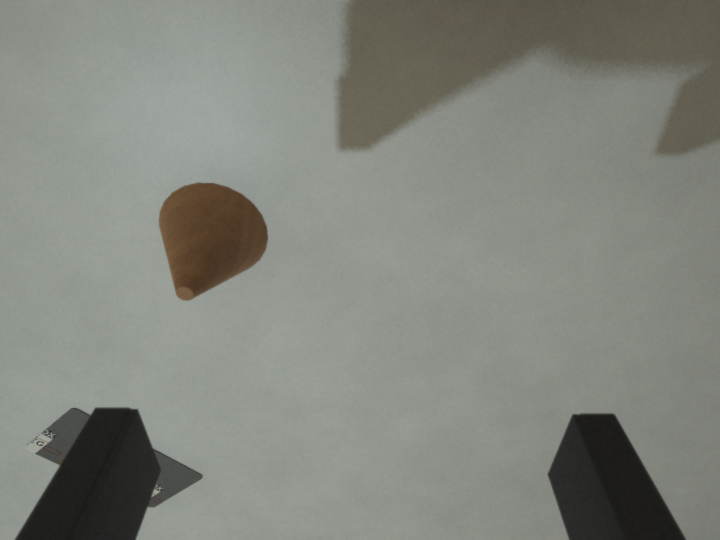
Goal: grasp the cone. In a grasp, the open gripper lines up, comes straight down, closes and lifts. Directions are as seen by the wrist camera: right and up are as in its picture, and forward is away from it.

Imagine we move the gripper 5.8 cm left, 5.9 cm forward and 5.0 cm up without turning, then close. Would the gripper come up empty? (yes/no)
yes

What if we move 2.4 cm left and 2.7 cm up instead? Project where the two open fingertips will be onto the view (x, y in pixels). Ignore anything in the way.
(34, 313) and (442, 318)

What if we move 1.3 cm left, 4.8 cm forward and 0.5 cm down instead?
(174, 401) and (453, 404)

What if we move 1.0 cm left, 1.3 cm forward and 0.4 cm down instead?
(133, 435) and (495, 440)

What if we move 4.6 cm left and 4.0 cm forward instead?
(49, 393) and (345, 396)
